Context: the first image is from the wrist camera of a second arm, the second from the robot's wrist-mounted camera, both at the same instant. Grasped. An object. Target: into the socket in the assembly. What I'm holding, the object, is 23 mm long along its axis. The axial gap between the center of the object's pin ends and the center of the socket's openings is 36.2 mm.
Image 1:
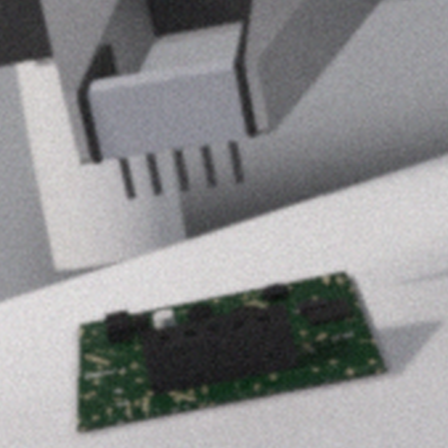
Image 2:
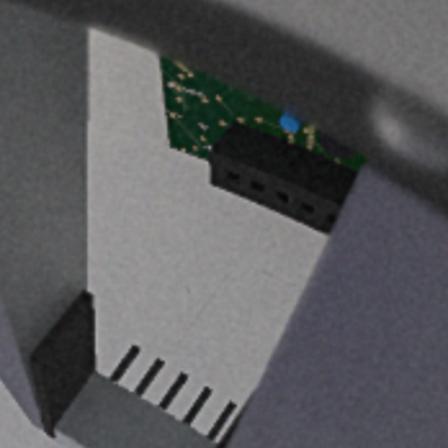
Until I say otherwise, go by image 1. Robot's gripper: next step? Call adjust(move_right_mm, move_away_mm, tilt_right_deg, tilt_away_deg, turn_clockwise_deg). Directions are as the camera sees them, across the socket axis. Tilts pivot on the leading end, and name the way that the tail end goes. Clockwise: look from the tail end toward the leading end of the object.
adjust(0.1, 14.5, 0, 0, -9)
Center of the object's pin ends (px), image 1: (185, 189)
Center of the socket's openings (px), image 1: (214, 327)
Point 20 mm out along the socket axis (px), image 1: (196, 238)
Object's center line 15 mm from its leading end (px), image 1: (169, 113)
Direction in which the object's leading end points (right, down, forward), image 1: [0.21, 0.91, 0.36]
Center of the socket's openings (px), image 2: (282, 197)
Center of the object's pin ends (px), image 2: (184, 375)
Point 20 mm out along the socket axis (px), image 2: (229, 268)
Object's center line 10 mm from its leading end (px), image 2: (155, 417)
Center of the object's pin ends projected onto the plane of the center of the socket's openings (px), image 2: (277, 244)
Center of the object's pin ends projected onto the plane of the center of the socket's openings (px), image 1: (221, 361)
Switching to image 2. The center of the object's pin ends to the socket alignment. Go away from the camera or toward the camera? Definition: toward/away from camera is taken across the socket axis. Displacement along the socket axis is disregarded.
Toward
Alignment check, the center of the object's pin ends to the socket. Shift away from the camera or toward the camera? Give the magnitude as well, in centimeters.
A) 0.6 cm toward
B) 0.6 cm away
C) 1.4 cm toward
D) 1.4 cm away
C
